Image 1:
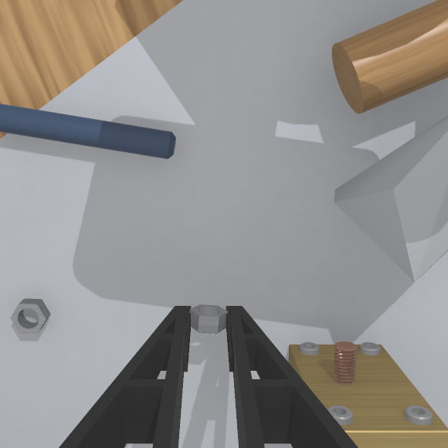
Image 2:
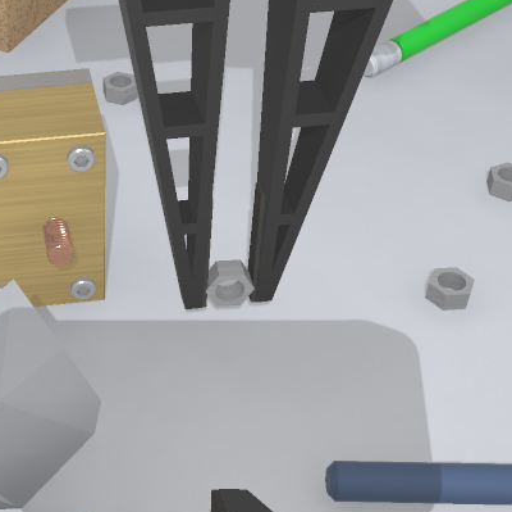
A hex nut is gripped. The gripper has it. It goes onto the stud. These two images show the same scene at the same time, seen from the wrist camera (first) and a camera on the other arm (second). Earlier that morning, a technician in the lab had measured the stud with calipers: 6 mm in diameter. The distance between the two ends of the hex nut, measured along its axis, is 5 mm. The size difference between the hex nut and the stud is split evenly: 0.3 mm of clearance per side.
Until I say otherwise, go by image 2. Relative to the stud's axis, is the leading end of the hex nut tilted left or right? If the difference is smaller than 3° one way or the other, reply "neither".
right
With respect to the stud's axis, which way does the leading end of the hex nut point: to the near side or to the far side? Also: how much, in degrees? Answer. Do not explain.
0°
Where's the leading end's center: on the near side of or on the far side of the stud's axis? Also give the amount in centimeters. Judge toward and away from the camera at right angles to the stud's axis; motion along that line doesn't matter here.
1.72 cm to the far side
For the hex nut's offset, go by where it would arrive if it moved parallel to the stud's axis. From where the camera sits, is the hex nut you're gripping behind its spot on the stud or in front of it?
Behind
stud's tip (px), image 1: (345, 345)
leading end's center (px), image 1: (207, 327)
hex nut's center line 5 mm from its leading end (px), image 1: (209, 310)
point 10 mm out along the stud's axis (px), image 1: (347, 310)
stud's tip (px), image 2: (60, 256)
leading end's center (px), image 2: (226, 275)
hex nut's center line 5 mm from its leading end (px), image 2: (229, 290)
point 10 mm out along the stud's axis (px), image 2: (66, 286)
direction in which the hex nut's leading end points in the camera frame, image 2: [-0.04, -0.69, 0.73]
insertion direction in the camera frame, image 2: [-0.11, -0.67, 0.73]
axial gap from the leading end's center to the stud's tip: 0.15 cm
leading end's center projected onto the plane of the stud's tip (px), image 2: (224, 270)
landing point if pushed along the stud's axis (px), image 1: (207, 332)
